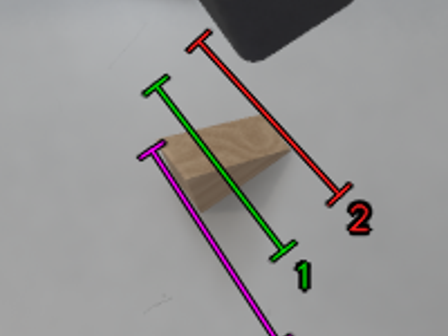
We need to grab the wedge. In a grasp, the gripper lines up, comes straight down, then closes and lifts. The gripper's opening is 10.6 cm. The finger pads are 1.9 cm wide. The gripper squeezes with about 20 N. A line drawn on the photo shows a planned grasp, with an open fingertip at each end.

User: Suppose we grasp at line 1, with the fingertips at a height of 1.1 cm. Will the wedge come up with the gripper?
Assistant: Yes
